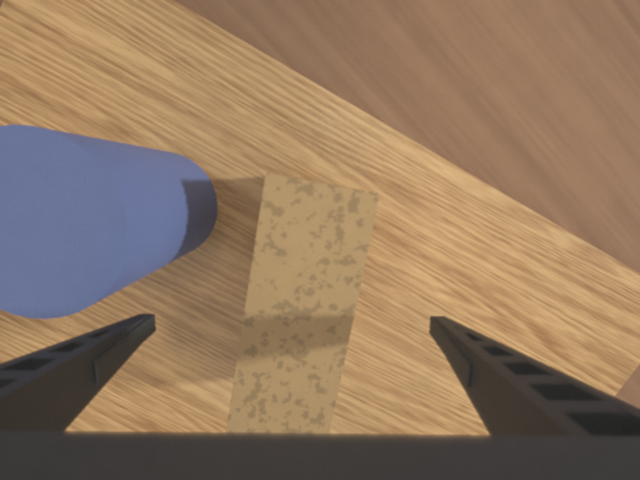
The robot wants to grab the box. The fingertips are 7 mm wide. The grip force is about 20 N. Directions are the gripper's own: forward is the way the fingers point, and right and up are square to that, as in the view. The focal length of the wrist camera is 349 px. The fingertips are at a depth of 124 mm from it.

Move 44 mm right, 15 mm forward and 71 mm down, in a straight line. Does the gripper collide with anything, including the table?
Yes.

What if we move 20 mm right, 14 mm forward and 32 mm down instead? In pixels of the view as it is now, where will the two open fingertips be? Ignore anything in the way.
(226, 382) and (464, 385)
